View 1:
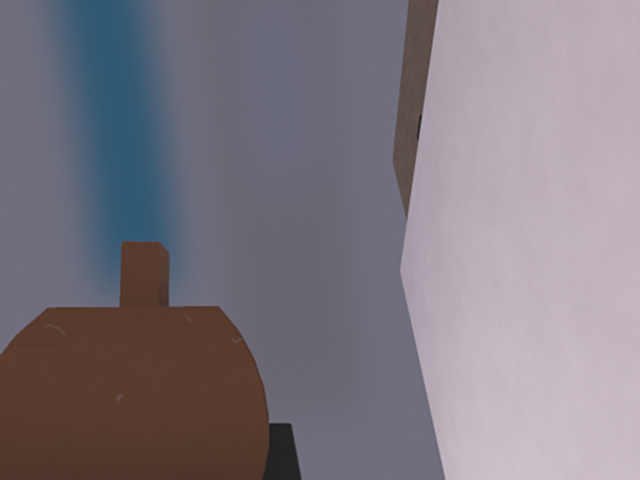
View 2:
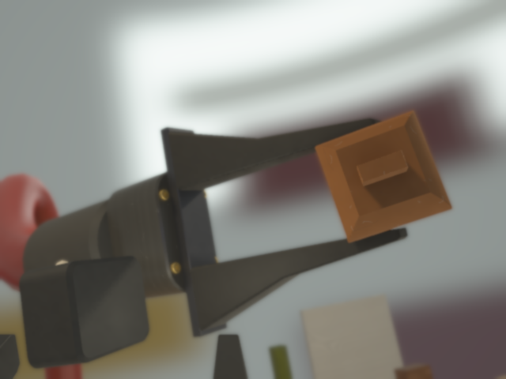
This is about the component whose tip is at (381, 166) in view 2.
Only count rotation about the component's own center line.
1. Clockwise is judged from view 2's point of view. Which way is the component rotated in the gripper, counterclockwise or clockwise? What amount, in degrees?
Counterclockwise, 8°
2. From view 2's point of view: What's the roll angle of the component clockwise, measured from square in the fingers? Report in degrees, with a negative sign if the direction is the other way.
-8
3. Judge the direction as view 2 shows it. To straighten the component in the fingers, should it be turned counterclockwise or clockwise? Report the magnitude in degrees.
Clockwise, 8°
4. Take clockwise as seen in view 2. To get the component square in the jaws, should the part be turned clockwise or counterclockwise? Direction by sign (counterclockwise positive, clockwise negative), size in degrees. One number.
-8
